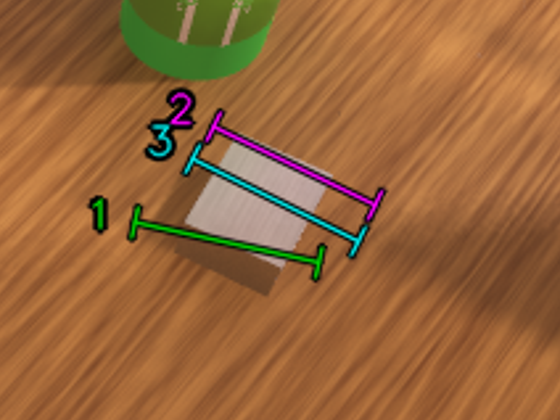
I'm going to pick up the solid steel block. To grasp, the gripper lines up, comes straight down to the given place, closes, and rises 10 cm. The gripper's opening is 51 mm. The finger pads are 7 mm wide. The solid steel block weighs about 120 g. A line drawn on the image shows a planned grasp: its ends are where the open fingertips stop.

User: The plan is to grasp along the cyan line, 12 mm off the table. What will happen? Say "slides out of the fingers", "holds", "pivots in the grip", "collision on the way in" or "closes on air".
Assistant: holds
